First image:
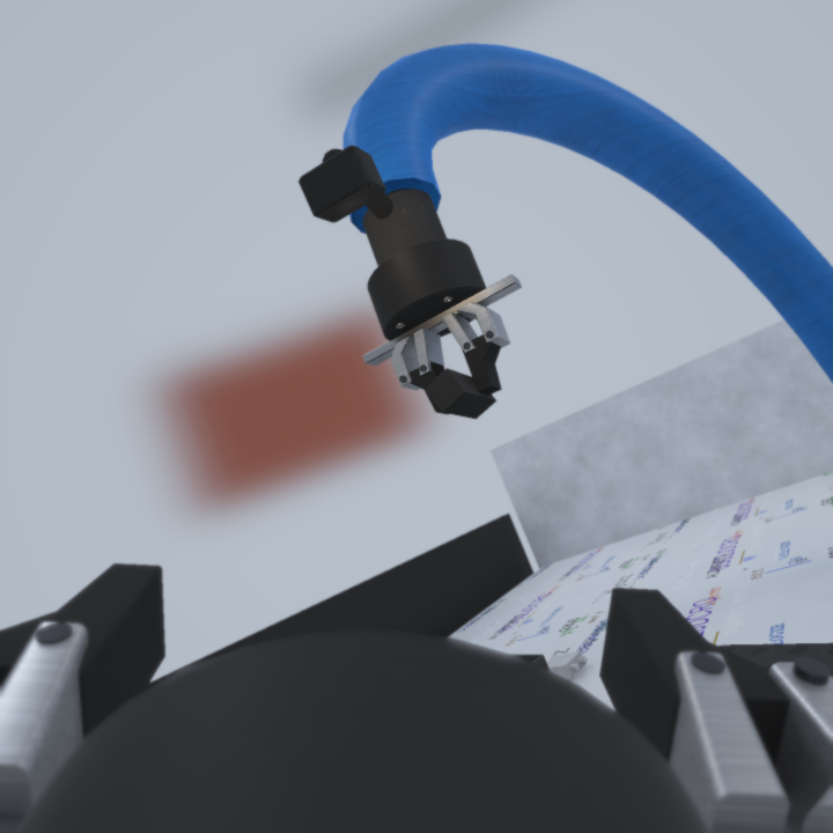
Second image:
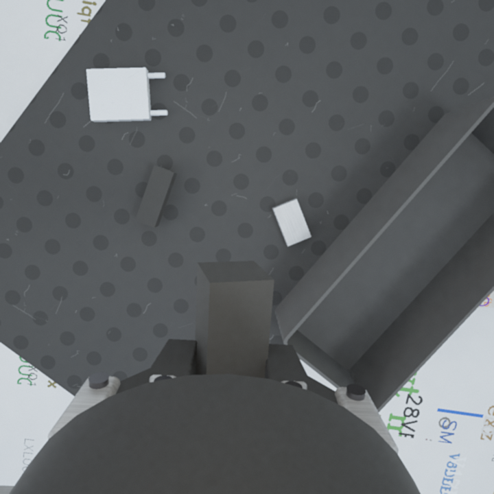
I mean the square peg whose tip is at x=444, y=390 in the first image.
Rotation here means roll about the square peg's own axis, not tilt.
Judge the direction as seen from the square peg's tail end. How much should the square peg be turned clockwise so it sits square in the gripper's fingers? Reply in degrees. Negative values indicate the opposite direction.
-17
